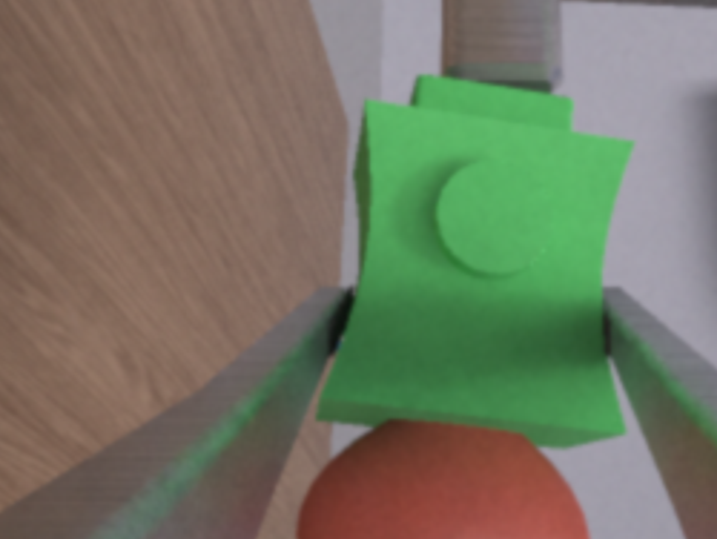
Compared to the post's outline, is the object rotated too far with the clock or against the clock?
with

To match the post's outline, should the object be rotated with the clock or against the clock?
against

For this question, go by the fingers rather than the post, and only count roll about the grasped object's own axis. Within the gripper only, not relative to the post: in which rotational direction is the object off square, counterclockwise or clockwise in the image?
Clockwise

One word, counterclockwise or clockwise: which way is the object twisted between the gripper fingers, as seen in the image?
clockwise

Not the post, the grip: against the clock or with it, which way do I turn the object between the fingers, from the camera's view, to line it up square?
against

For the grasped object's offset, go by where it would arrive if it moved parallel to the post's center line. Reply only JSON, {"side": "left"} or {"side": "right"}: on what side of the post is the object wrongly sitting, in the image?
{"side": "left"}

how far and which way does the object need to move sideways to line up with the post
2.6 mm right

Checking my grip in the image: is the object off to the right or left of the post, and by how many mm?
Left, 2.6 mm

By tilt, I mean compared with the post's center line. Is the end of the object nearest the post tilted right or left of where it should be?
right
